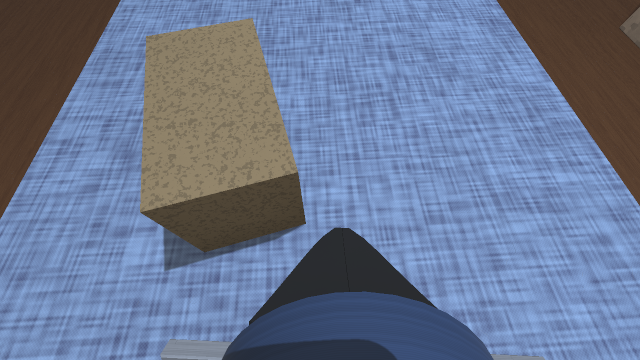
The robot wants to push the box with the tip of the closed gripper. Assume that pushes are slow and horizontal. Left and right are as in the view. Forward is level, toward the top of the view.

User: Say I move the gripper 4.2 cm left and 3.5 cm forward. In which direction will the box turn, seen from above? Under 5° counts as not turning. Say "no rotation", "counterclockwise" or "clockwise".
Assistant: no rotation

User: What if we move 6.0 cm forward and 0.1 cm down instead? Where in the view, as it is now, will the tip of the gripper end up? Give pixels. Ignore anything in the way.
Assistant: [337, 154]

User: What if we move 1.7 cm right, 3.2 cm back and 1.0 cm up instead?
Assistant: [380, 296]

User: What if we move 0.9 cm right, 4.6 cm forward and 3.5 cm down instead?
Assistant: [347, 193]

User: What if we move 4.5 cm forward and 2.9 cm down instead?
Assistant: [336, 191]
